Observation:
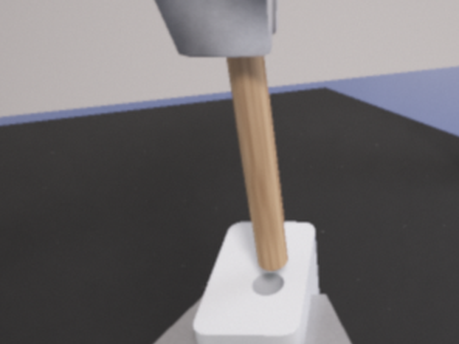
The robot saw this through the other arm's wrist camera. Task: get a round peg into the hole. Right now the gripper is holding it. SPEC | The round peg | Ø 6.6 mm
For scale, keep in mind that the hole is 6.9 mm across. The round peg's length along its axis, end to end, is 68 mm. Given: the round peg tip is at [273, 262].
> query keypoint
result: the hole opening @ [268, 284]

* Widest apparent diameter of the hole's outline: 33 px
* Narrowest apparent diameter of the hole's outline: 23 px
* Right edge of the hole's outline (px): [284, 281]
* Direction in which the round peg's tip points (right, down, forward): [0.02, 0.88, 0.47]
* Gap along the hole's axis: 2.6 mm
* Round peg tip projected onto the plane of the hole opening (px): [274, 271]
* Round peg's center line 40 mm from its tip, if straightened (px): [253, 95]

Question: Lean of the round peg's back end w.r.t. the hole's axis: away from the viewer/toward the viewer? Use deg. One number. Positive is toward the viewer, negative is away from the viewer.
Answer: -2

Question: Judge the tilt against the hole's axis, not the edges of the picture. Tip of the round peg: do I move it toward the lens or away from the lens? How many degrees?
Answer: Away from the lens, 2°

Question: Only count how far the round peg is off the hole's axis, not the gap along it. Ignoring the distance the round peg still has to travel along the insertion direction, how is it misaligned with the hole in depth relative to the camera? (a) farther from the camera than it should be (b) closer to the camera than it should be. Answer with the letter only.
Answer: a

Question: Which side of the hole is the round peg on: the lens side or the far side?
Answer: the far side

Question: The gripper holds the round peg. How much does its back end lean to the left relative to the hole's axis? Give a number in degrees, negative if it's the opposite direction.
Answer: +1
